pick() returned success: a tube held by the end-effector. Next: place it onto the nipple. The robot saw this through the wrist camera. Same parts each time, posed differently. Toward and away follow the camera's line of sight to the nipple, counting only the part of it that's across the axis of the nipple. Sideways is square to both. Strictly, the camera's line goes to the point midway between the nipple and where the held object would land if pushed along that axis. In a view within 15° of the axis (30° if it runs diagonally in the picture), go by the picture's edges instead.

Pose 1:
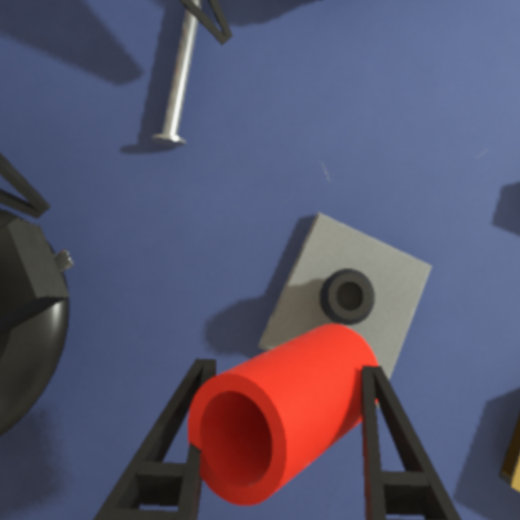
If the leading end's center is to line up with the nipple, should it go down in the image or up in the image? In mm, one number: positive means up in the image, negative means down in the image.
+15
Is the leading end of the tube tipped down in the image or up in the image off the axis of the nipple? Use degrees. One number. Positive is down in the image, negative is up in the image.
-11

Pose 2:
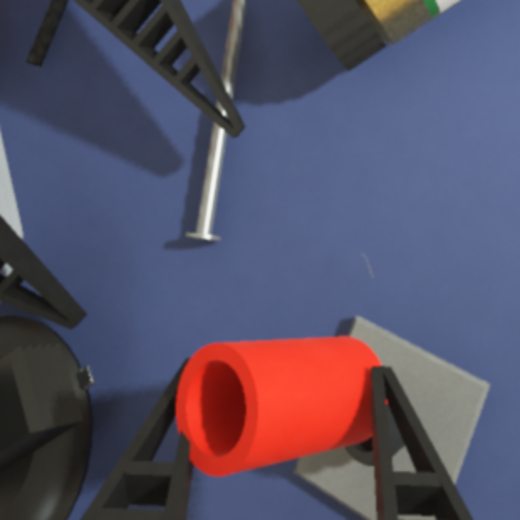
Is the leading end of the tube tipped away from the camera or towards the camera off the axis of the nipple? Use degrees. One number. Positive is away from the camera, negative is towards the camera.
-19

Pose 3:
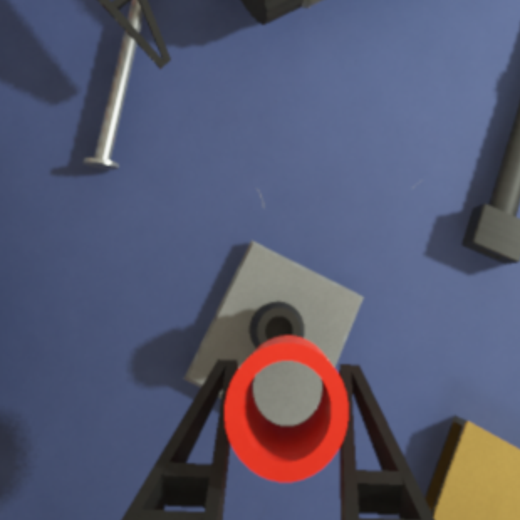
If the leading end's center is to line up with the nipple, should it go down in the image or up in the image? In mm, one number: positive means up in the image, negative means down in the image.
+10
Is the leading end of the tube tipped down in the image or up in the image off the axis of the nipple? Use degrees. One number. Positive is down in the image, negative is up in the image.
0

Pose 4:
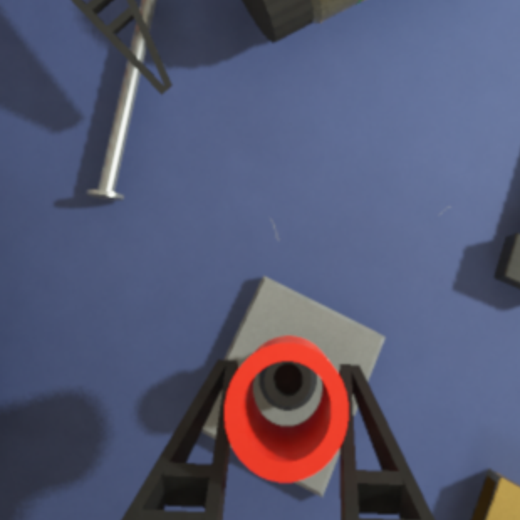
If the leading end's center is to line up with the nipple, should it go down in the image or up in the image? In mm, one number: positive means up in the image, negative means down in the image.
0
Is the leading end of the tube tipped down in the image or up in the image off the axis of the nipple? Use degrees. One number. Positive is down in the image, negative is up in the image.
0

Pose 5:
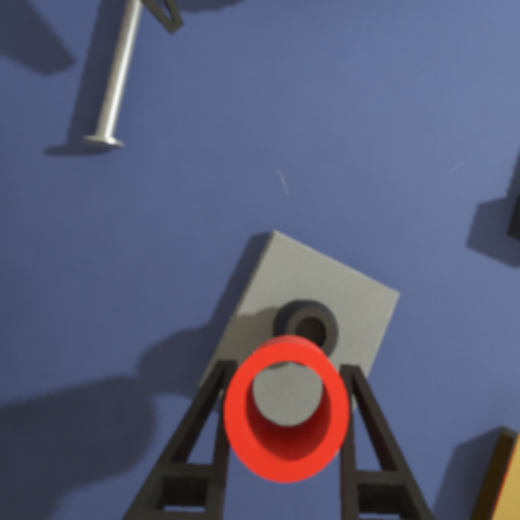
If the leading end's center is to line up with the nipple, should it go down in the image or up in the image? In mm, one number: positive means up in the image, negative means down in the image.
+10
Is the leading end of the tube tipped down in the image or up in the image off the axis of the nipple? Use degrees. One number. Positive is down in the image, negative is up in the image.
+1

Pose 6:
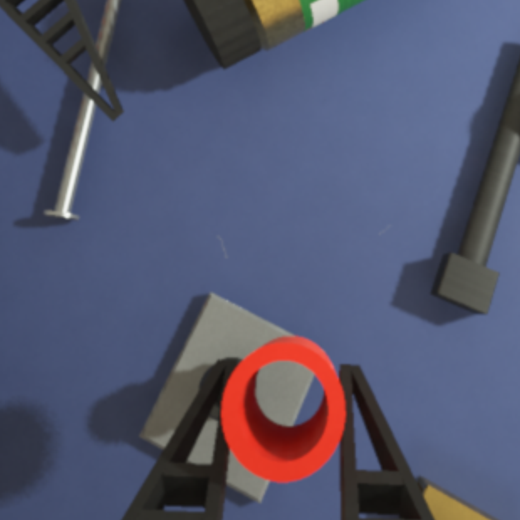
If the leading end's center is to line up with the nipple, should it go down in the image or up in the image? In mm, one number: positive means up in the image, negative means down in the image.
-4
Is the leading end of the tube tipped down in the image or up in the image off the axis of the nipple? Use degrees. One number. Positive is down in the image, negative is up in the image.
0

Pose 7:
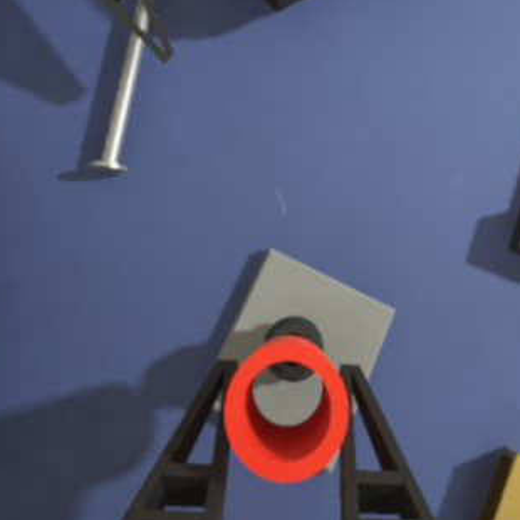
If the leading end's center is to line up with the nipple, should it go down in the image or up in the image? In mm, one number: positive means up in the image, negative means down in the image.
+6
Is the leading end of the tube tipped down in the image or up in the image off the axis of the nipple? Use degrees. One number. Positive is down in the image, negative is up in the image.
0

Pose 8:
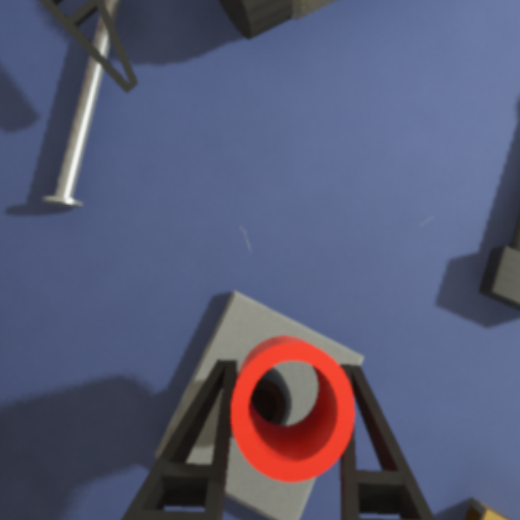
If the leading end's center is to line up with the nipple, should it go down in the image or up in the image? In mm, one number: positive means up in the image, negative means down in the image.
-4
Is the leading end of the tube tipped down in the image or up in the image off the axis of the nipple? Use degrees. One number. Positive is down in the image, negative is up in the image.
0
